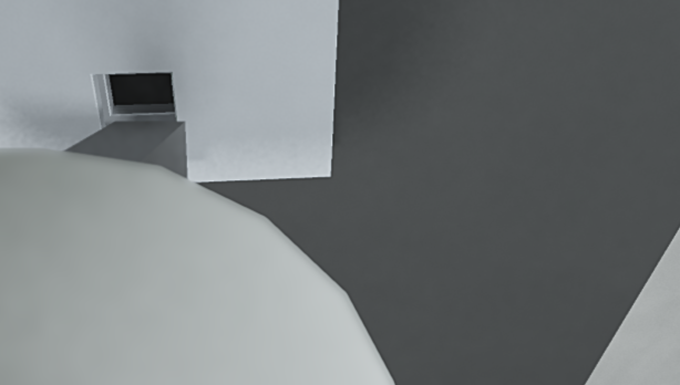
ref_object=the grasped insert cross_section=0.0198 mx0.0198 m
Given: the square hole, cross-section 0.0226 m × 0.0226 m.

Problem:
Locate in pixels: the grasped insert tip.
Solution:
(152, 155)
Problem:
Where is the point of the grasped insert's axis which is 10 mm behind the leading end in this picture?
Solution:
(143, 163)
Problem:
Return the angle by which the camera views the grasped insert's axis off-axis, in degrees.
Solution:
17.2°
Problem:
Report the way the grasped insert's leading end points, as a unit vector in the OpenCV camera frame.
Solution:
[0.00, -0.26, 0.97]
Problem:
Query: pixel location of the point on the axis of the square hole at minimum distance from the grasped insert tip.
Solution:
(130, 139)
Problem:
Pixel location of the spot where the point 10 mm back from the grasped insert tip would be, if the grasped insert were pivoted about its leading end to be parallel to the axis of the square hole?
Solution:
(149, 175)
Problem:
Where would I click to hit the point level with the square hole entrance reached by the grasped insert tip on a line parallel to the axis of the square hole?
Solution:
(156, 124)
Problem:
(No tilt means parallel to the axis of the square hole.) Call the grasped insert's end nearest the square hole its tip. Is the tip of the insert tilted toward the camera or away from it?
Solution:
away
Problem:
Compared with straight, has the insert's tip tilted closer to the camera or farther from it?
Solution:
Farther from the camera.
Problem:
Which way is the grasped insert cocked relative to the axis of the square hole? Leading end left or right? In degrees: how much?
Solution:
Right, 10.9°
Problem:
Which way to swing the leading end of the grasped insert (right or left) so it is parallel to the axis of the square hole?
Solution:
Left
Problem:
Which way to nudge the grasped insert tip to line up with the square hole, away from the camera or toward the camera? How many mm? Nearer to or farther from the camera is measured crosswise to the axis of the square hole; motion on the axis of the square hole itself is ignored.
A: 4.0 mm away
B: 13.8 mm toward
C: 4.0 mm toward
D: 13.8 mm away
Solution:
C
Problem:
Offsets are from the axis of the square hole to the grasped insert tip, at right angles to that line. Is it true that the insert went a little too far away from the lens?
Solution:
Yes
